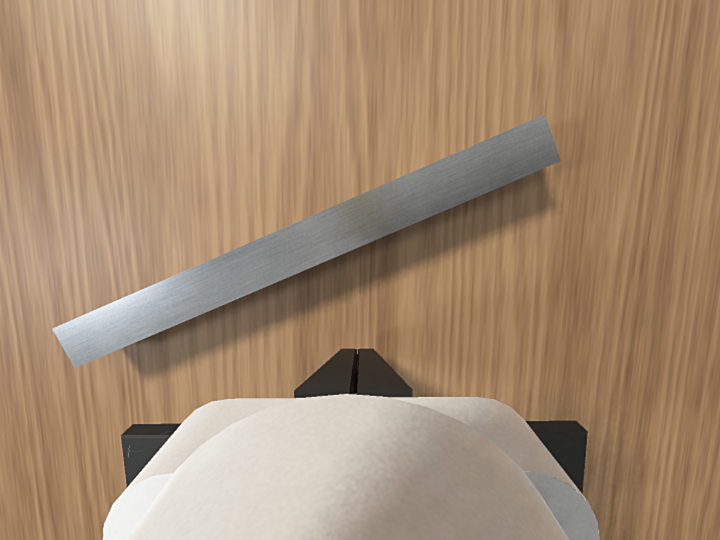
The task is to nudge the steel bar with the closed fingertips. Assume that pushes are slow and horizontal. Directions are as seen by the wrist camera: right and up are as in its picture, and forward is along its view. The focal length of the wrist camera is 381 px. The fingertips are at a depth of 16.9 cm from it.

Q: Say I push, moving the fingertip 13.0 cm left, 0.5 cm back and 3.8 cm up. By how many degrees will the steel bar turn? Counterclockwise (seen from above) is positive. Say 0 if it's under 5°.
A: -17

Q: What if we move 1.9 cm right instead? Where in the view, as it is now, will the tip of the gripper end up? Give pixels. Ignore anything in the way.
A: (401, 359)

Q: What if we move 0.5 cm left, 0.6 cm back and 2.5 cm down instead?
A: (345, 420)
